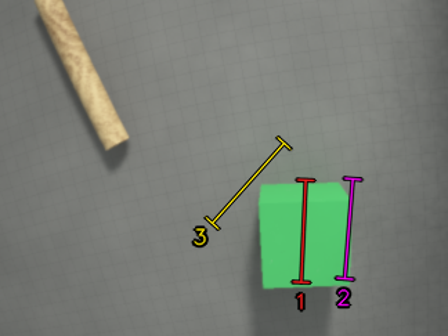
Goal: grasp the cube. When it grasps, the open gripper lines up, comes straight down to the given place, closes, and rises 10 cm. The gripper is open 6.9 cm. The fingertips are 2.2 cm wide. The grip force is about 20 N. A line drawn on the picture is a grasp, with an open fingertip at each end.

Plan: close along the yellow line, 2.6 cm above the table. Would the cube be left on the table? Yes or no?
Yes
